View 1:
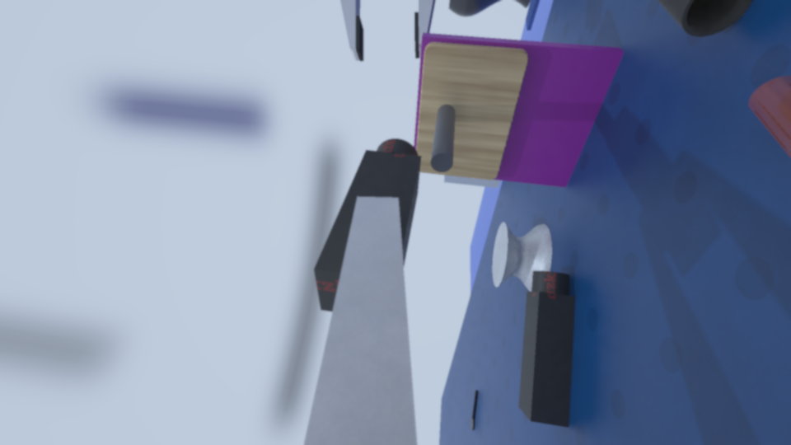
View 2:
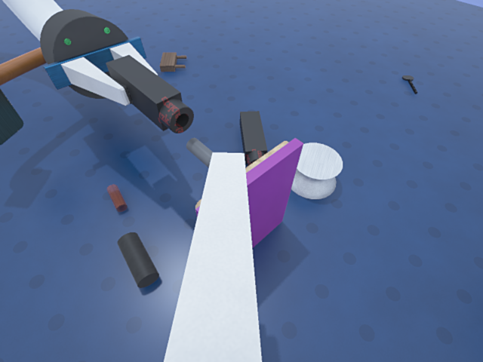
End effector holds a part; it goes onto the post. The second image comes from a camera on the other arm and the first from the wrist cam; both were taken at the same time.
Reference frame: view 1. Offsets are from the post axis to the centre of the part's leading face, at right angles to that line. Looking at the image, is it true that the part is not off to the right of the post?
Yes
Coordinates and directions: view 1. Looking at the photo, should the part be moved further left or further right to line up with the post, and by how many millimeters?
Further right, 20.0 mm
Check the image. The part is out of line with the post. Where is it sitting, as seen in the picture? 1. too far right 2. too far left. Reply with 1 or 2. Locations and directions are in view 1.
2
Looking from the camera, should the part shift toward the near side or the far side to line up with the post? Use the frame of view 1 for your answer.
Far side
